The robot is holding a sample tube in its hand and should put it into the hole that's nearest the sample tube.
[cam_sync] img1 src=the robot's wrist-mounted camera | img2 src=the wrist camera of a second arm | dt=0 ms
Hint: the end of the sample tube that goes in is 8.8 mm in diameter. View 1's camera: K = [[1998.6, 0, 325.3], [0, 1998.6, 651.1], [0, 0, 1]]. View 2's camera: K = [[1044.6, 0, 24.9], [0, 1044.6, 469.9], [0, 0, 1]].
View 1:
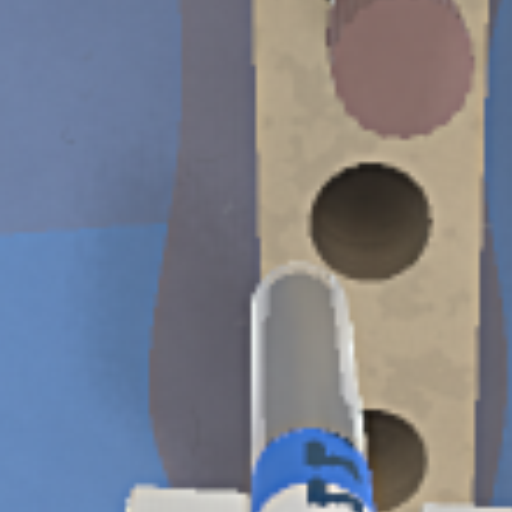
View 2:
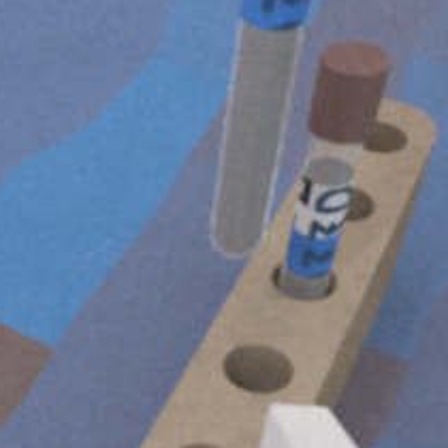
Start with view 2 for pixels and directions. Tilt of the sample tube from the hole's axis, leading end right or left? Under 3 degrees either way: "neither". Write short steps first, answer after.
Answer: Leading end at (233, 253)
30 mm back along its center line: (261, 84)
If it were straight, that would be at (261, 84)
The difference has a component of 0.0 px right
At about 7.14 px/mm, that's 0.0 / 7.14 = 0.0 mm
Its back end leans asin(0.0 / 30) = 0° that way
So: neither
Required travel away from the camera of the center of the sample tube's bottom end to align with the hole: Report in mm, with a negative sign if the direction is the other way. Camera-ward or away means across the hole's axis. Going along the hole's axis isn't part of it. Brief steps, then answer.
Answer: View 2: leading end at (233, 253), hole at (258, 368)
View 1: leading end at (298, 295), hole at (370, 223)
Let g be the gap along the axis, d the offset away from view 2's camera, and s the offset to the right in view 2
s ≈ -7.5 mm
In view 2 it looks 17.7 mm out along the axis: 0.72 g + 0.69 d + 0.02 s = 17.7
In view 1 it looks 5.3 mm out along the axis: 0.31 g - 0.95 d - 0.05 s = 5.3
Solving: g = 22.7 mm, d = 2.2 mm
So: -2.2
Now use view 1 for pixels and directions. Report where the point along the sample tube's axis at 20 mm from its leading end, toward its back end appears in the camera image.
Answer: (304, 379)
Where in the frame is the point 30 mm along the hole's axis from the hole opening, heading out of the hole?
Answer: (388, 330)
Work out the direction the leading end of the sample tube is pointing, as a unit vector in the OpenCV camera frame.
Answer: [-0.03, -0.50, 0.86]
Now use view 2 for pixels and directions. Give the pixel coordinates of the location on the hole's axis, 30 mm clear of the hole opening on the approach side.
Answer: (286, 230)
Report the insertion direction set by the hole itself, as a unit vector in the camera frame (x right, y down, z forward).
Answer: [0.02, 0.64, 0.77]
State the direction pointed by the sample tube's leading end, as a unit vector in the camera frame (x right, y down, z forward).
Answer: [0.02, 0.64, 0.77]
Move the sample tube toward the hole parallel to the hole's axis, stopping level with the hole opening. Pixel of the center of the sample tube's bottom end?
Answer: (217, 352)
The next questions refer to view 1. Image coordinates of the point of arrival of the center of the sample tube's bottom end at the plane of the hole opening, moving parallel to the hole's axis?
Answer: (293, 218)
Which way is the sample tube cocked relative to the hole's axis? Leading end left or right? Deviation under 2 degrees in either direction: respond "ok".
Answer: ok
